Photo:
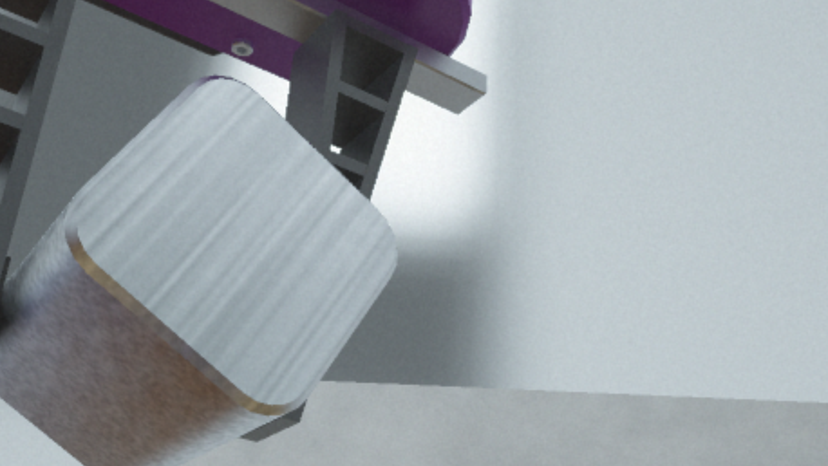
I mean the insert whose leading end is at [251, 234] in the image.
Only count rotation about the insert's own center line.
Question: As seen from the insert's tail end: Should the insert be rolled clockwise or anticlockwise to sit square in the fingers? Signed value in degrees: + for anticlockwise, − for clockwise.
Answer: -27
